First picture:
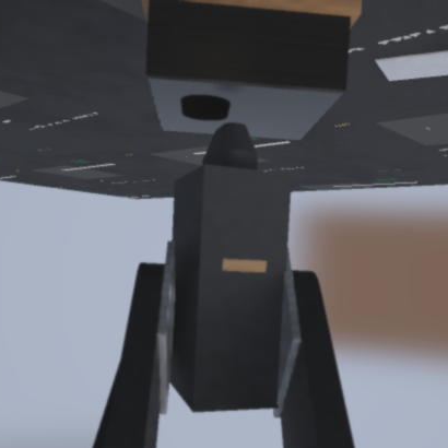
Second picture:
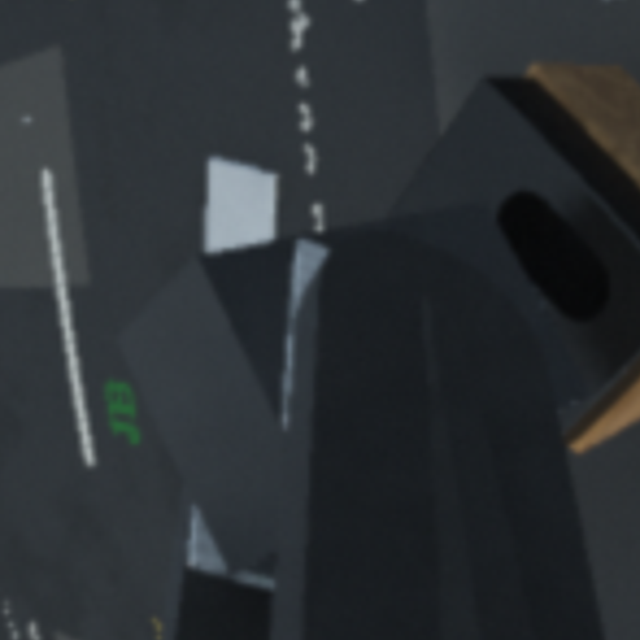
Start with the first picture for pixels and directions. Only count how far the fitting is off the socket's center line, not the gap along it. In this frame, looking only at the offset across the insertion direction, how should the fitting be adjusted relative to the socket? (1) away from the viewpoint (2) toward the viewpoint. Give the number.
1
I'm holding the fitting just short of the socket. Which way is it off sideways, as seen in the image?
Right.
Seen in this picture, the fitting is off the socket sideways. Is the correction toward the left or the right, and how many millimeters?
Toward the left, 5.0 mm
